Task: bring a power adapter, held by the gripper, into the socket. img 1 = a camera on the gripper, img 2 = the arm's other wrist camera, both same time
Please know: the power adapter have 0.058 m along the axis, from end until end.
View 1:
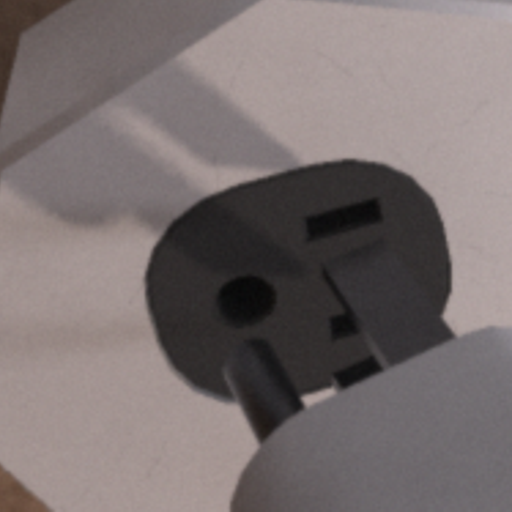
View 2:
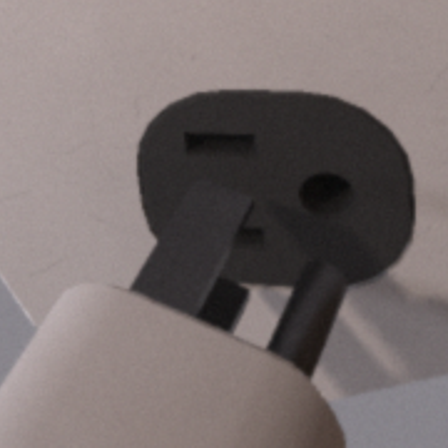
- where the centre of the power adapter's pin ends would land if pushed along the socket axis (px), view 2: (274, 201)
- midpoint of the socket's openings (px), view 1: (302, 284)
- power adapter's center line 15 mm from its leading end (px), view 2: (215, 368)
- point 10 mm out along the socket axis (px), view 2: (269, 265)
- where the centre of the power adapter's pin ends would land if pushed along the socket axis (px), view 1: (300, 276)
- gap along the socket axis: 8 mm
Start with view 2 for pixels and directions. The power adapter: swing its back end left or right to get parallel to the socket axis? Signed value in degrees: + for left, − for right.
-18
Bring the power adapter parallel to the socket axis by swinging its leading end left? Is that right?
yes
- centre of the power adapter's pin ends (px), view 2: (271, 254)
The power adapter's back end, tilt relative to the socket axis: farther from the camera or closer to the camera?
farther
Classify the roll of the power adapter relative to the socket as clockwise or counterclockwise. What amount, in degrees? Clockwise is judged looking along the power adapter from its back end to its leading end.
7° clockwise
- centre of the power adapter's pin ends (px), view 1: (306, 332)
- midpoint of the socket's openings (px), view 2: (273, 194)
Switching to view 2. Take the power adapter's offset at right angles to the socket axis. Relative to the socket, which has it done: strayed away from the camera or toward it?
away
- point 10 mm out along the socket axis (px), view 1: (310, 360)
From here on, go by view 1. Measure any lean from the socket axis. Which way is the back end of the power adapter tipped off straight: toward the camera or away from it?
The back end is tipped toward the camera.
